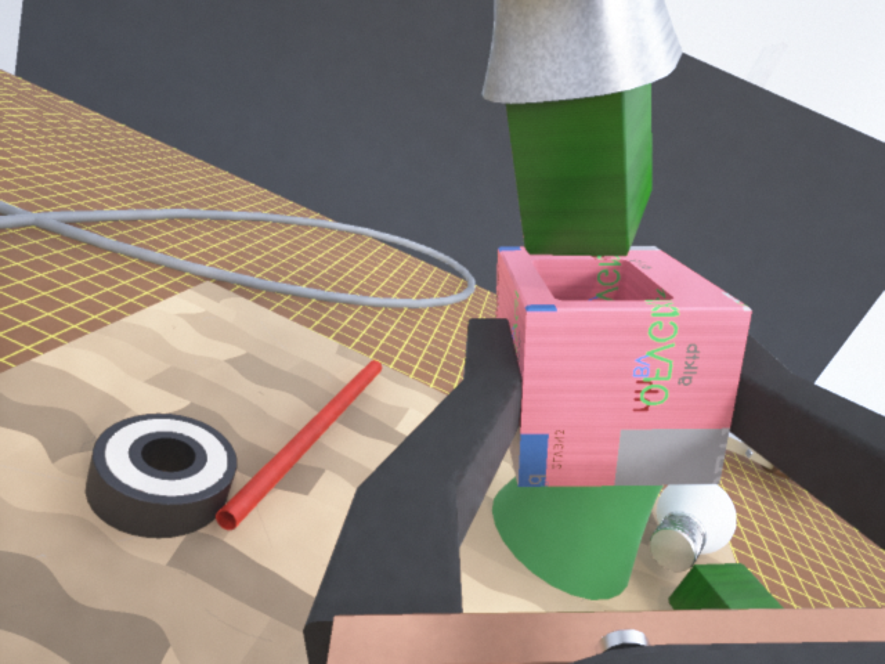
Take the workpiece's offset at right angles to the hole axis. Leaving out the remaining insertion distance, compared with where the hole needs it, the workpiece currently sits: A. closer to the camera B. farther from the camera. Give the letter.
A
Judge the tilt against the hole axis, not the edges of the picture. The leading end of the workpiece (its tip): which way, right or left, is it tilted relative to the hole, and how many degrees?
Right, 8°
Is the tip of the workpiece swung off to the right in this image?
Yes.
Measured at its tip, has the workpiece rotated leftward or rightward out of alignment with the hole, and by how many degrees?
Rightward, 8°
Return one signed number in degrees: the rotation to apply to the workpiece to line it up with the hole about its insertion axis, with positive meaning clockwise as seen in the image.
-26
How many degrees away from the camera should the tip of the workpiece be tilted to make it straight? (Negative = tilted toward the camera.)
-15°
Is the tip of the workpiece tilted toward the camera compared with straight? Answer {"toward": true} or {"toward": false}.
{"toward": false}
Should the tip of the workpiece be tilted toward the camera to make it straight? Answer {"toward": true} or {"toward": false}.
{"toward": true}
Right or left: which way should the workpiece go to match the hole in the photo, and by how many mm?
Right, 1.5 mm
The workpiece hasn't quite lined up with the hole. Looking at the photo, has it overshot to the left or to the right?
It has overshot to the left.
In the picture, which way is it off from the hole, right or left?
left
